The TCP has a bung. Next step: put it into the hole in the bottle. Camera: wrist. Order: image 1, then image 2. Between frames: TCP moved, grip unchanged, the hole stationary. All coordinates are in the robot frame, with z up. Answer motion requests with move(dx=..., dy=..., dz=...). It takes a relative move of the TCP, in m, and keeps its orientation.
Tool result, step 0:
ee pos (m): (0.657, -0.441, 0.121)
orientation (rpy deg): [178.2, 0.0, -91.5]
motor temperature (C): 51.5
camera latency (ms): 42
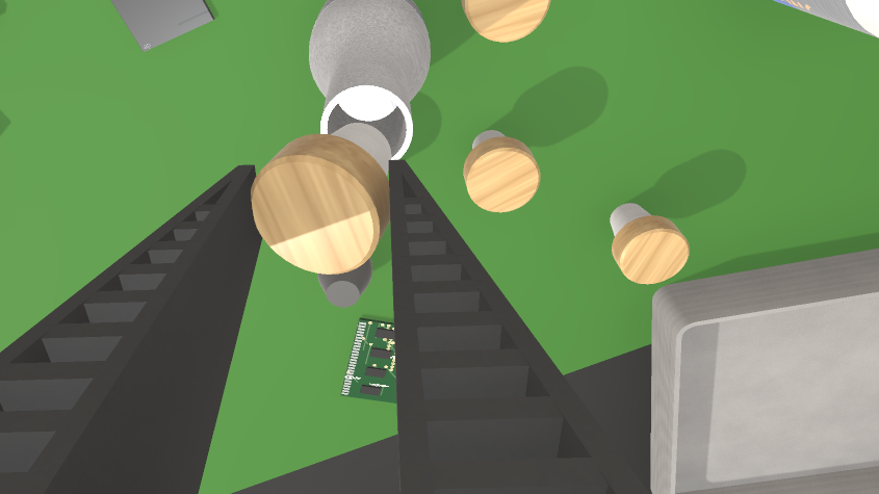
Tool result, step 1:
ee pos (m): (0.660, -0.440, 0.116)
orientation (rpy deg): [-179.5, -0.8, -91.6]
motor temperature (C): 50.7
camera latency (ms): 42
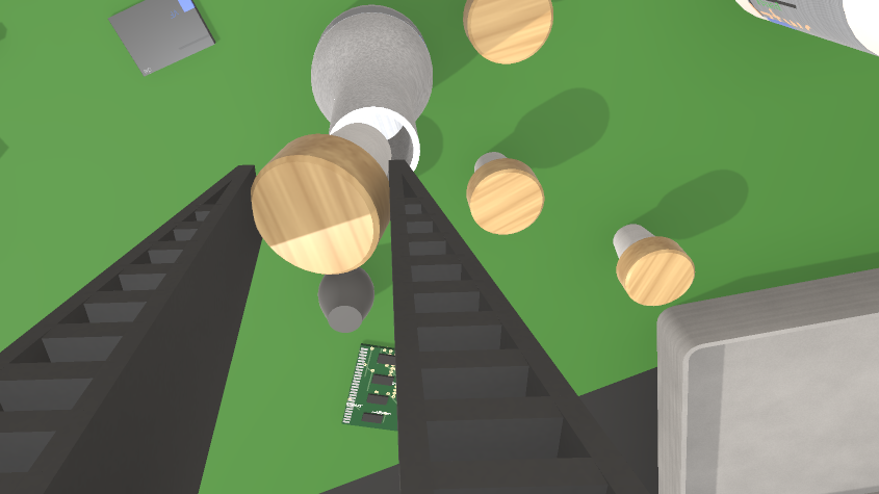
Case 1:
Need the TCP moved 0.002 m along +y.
move(dx=0.000, dy=0.002, dz=0.000)

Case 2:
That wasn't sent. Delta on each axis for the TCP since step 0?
(0.003, 0.001, -0.005)
